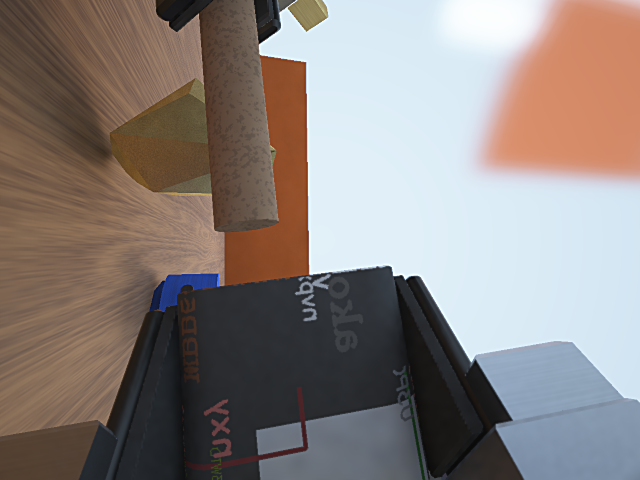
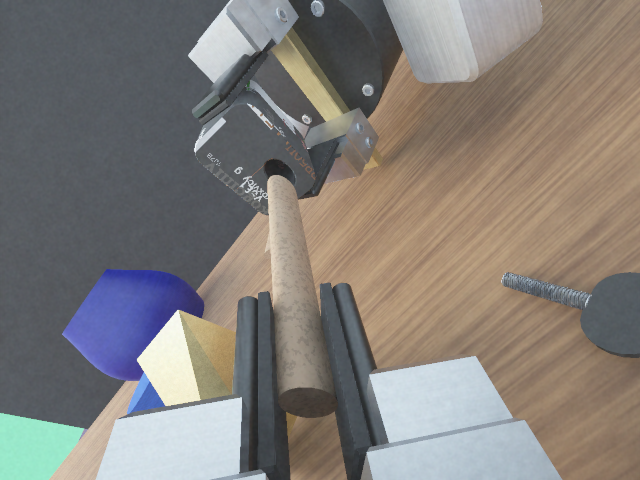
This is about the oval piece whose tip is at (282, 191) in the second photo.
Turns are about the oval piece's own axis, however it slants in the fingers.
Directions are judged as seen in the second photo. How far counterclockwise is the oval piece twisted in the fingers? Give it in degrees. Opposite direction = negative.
26
